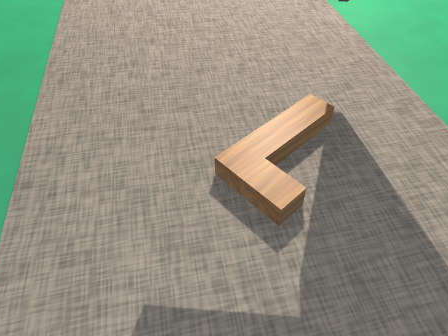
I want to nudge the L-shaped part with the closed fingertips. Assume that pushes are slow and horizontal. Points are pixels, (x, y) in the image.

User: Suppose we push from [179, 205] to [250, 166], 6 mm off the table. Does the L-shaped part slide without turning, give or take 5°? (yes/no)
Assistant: yes
